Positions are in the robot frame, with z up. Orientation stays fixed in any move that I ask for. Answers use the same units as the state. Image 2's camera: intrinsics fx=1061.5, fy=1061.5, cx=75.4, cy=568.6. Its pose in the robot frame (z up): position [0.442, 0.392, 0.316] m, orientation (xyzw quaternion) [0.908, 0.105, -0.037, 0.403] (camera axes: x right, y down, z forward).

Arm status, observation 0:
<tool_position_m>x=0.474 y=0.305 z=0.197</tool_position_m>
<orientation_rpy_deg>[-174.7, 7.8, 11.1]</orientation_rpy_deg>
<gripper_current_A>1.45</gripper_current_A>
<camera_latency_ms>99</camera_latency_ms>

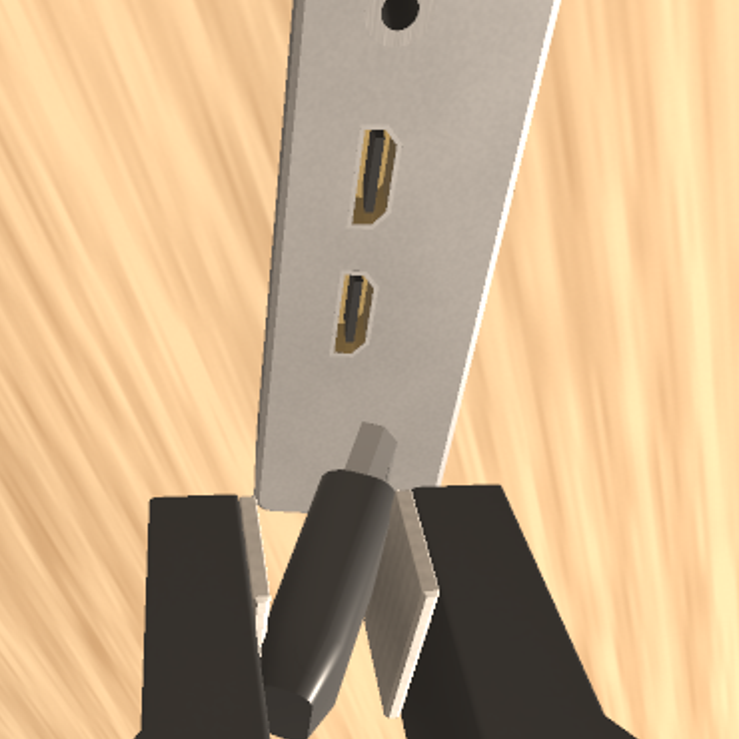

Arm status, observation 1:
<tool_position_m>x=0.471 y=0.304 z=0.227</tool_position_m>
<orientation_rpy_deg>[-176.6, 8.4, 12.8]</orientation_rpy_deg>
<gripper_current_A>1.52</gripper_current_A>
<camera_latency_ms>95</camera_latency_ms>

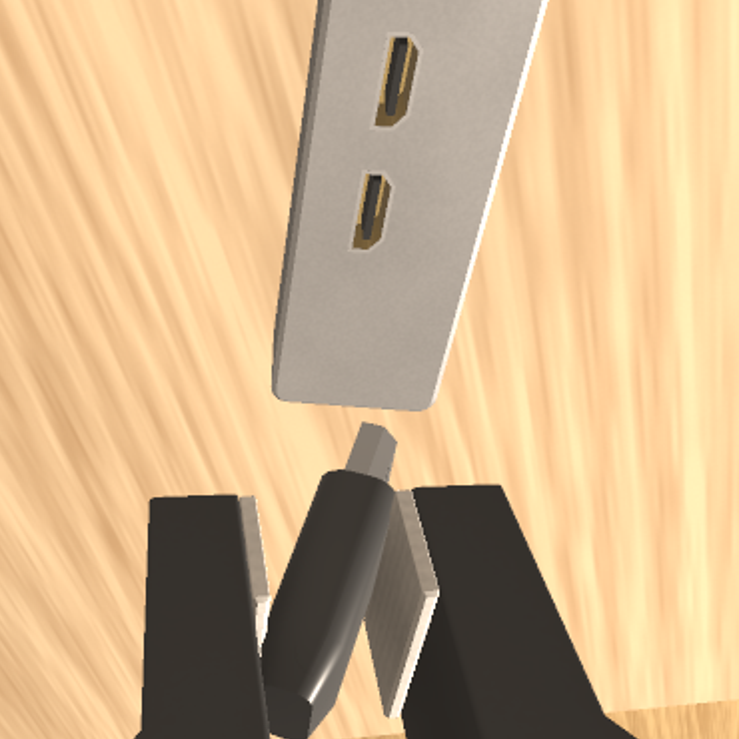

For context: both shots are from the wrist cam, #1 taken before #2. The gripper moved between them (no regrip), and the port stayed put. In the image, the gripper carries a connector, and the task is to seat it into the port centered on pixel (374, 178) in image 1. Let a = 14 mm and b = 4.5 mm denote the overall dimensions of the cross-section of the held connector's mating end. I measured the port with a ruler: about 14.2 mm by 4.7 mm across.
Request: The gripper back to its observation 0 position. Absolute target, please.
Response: x=0.474 y=0.305 z=0.197
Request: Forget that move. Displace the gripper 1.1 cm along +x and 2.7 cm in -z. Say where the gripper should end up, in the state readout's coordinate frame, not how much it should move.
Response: x=0.482 y=0.304 z=0.200
